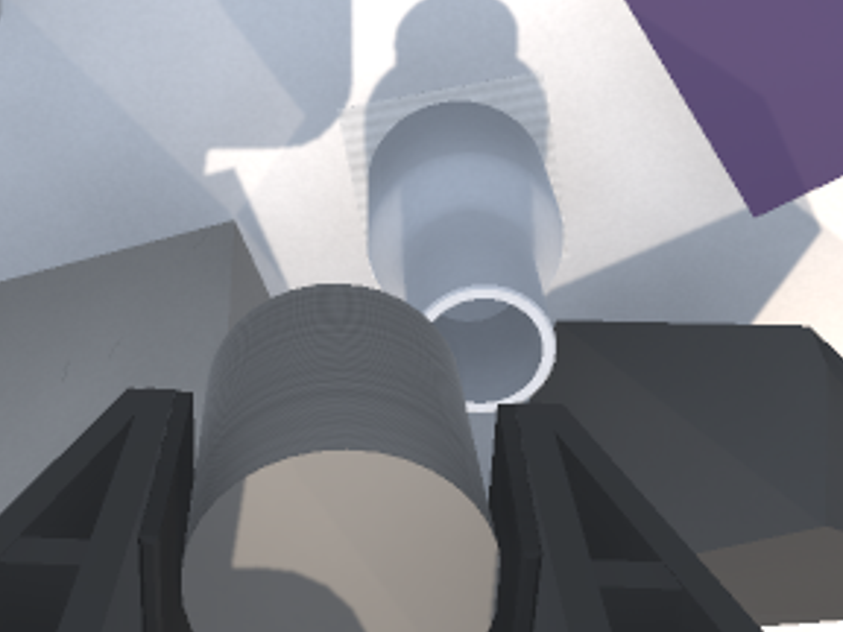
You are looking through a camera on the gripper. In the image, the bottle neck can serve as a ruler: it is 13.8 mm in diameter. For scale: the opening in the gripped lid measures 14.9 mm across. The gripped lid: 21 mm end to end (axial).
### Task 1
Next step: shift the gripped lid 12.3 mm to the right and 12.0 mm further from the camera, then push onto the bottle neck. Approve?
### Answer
No. Tilt the gripped lid's tail end 3° to the left, pivoting on its leading end. Then make that move, and guide it straight on.
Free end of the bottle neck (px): x=482, y=351
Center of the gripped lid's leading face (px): x=333, y=395
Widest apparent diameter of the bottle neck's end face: 148 px
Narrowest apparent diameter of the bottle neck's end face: 127 px
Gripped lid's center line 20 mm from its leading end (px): x=341, y=576
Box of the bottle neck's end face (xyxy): [408, 286, 556, 414]
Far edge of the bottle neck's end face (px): x=484, y=414
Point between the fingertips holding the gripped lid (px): x=340, y=516
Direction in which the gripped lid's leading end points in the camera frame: [-0.02, -0.39, 0.92]
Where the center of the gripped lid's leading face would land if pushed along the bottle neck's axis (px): x=341, y=245
